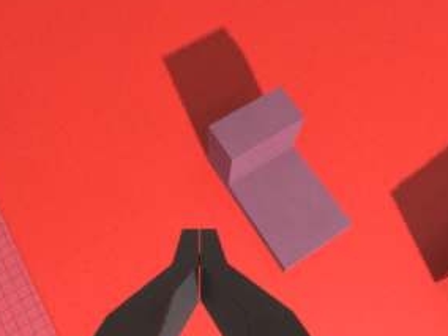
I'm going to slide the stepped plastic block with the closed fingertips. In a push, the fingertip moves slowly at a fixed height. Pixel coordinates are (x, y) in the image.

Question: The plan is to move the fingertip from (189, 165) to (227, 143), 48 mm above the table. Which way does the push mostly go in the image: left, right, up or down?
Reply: right

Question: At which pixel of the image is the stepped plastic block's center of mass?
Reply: (264, 162)

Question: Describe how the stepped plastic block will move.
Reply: It slides, and turns clockwise by about 10° (seen from above).
